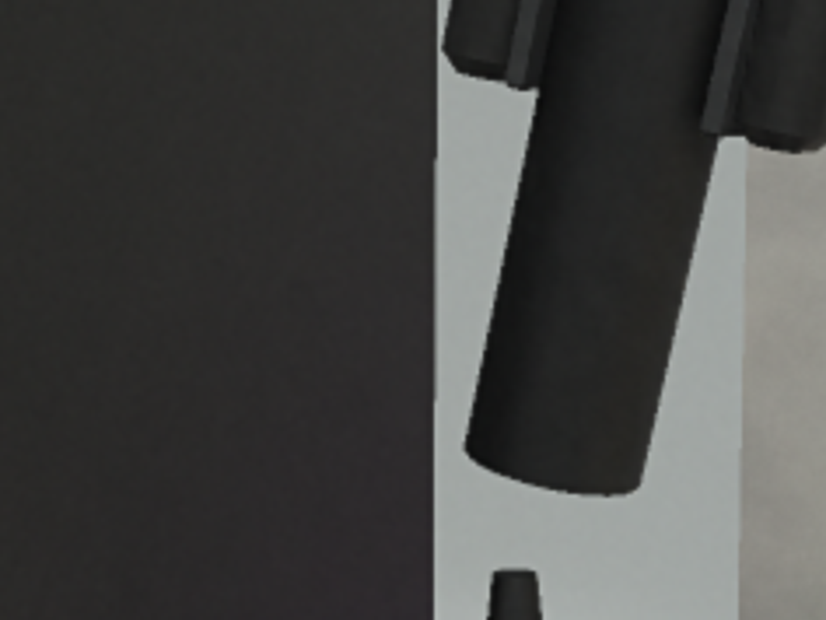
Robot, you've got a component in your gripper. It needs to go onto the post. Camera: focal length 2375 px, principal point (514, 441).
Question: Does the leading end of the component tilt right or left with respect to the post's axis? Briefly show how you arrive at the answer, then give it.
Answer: Leading end at (551, 468)
30 mm back along its center line: (635, 83)
If it were straight, that would be at (552, 73)
The difference has a component of 82.3 px right
At about 13.41 px/mm, that's 82.3 / 13.41 = 6.1 mm
Its rear end leans asin(6.1 / 30) = 12° that way, so its leading end points left
=> left
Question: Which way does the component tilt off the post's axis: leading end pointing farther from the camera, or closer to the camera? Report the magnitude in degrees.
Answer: farther, 5 degrees
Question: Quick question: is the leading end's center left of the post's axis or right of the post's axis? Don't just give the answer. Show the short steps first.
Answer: Leading end at (551, 468), post at (514, 573)
Gap along the axis ≈ 6.7 mm
Pushed straight on, it lands at (551, 554)
Its miss has a component of 36.8 px right
Scale that way ≈ 13.21 px/mm
Offset = 36.8 / 13.21 = 2.8 mm
=> right
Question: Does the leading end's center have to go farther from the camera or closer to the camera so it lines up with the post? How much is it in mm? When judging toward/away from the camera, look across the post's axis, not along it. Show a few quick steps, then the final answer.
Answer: Leading end at (551, 468), post at (514, 573)
Gap along the axis ≈ 6.7 mm
Pushed straight on, it lands at (551, 554)
Its miss has a component of 18.1 px farther from the camera
Scale that way ≈ 2.47 px/mm
Offset = 18.1 / 2.47 = 7.3 mm
=> closer, 7.3 mm
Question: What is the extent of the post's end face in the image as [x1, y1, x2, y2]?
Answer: [492, 568, 537, 577]
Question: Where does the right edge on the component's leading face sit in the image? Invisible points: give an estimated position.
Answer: (640, 486)
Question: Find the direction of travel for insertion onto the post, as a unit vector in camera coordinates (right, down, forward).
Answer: [0.00, 0.99, 0.14]
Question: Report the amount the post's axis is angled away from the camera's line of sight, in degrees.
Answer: 79 degrees
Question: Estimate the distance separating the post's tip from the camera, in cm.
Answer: 17.6 cm
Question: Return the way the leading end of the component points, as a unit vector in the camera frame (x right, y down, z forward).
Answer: [-0.20, 0.95, 0.22]
